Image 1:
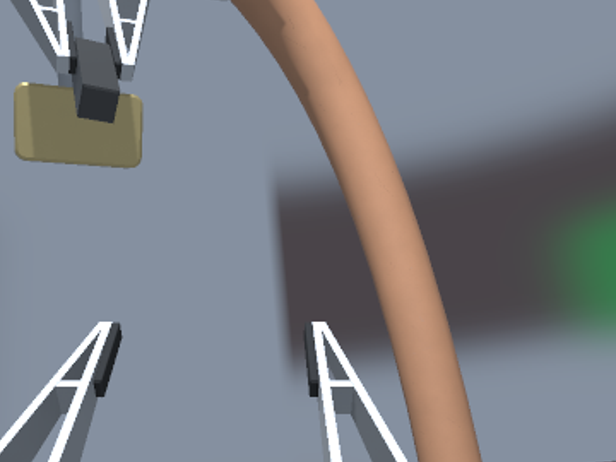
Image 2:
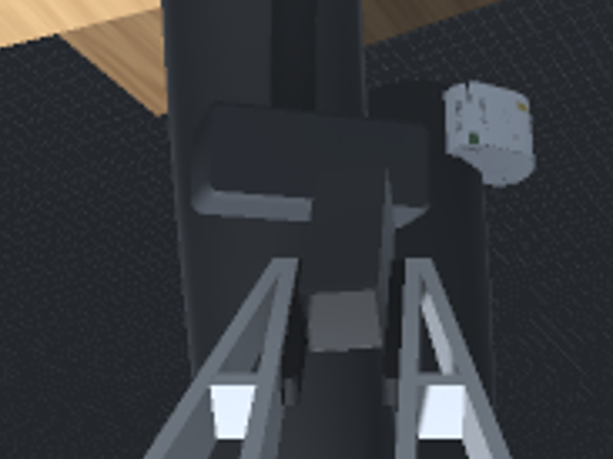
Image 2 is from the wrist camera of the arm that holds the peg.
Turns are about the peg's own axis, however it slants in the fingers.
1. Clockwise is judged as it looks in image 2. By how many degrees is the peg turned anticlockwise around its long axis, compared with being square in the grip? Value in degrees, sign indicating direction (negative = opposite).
5
